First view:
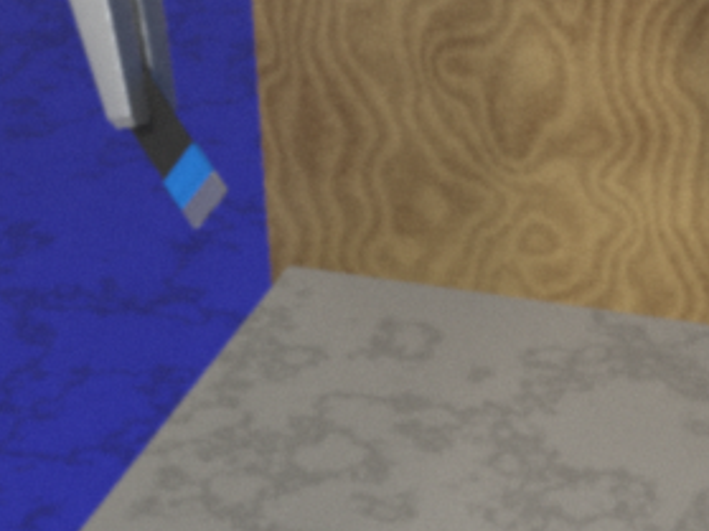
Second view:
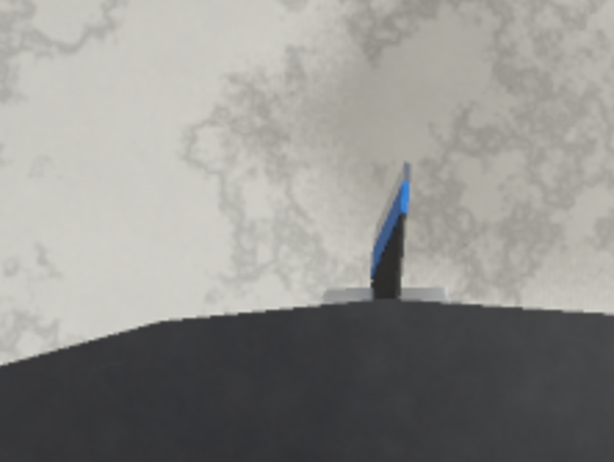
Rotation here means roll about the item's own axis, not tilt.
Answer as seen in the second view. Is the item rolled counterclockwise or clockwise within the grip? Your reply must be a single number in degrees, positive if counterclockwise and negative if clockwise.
-19

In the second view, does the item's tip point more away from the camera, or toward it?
Away

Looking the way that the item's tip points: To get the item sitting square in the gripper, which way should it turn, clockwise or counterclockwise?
Counterclockwise

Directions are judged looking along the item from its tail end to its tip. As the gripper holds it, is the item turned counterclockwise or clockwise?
Clockwise
